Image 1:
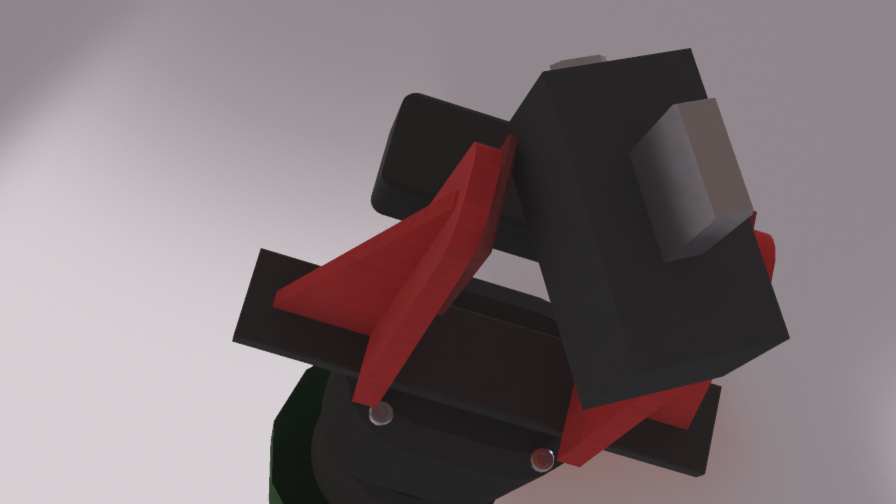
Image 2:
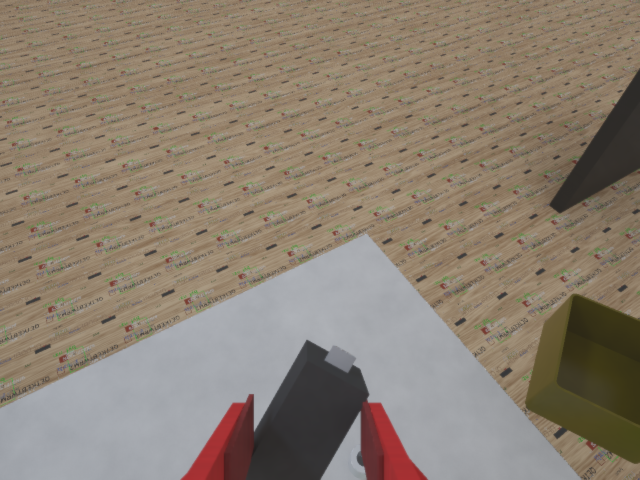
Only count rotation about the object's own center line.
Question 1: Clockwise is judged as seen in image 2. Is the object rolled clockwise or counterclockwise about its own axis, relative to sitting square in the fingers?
clockwise

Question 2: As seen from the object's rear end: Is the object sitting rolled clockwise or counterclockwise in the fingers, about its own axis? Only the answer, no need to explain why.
clockwise
